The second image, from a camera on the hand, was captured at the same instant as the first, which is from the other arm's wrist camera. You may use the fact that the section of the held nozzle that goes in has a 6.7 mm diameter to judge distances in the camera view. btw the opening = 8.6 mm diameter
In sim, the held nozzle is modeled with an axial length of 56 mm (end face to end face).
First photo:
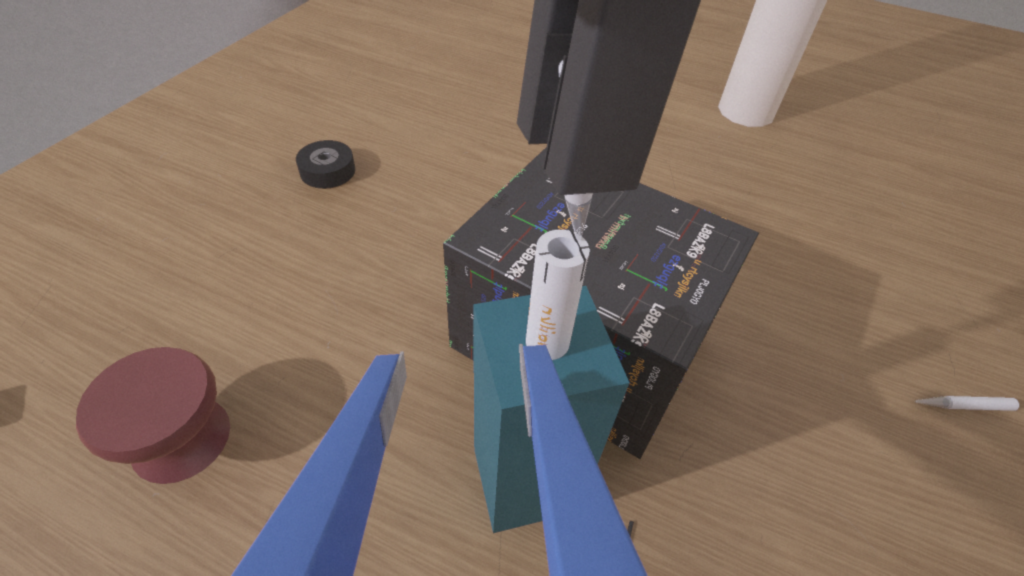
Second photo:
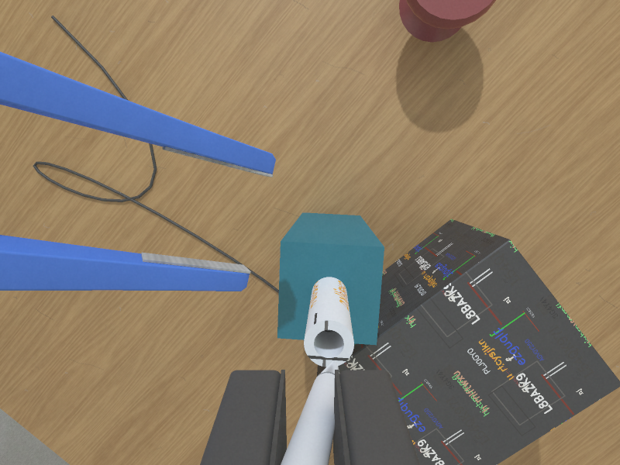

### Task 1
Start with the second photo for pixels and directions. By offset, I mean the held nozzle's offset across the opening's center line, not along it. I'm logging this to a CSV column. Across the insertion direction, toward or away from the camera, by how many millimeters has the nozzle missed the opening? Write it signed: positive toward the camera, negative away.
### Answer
-5.2

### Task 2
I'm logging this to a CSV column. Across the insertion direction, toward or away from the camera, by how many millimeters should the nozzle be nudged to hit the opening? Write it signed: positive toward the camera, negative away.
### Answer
5.2

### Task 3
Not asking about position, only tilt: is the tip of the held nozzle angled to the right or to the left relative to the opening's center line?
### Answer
Right

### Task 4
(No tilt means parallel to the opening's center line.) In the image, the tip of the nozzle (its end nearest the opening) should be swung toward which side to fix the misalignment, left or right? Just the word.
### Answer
left

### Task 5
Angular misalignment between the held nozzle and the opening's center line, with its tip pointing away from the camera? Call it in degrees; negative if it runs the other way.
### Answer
11

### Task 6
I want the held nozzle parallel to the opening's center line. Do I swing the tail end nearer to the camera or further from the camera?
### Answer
Further
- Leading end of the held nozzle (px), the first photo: (578, 237)
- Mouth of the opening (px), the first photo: (563, 248)
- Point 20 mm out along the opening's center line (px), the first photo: (572, 190)
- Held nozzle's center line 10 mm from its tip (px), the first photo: (578, 214)
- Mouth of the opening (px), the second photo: (328, 344)
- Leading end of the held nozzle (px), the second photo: (334, 362)
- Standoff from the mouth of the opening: 0.9 mm
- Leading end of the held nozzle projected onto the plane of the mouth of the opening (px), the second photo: (334, 361)
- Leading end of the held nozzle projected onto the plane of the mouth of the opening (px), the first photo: (578, 240)

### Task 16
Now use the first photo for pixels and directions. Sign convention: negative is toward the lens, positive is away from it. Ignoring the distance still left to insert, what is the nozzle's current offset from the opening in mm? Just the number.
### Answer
4.0
